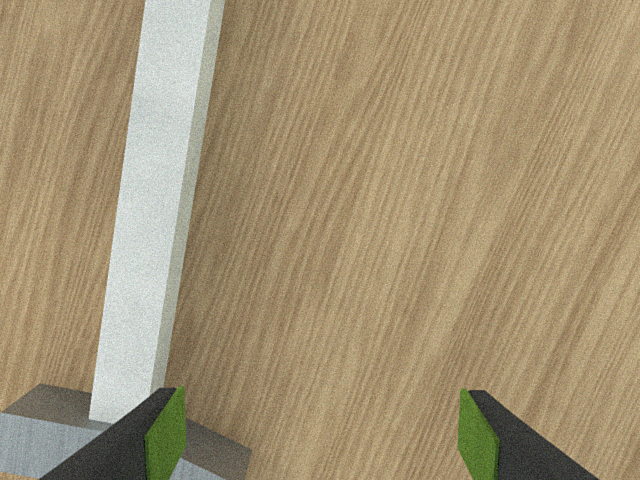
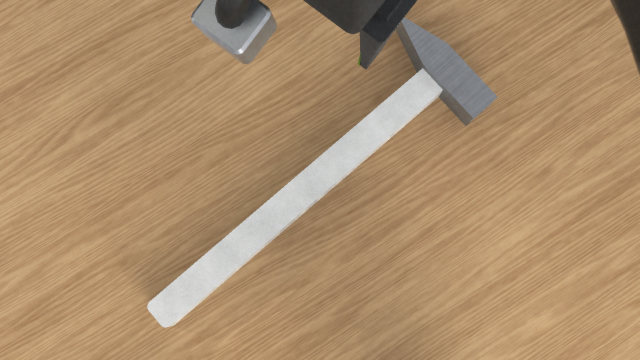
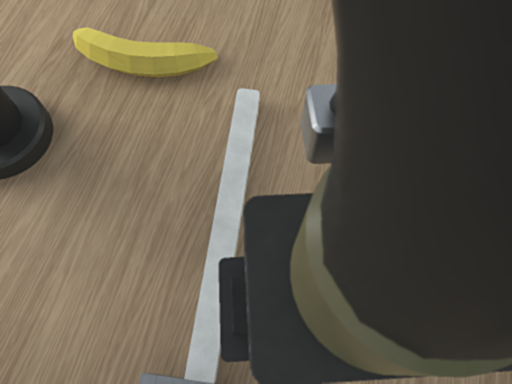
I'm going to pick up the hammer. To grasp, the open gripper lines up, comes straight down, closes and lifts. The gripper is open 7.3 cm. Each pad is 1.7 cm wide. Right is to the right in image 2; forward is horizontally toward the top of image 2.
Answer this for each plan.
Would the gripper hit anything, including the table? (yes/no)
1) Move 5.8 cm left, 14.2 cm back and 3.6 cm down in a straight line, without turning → no
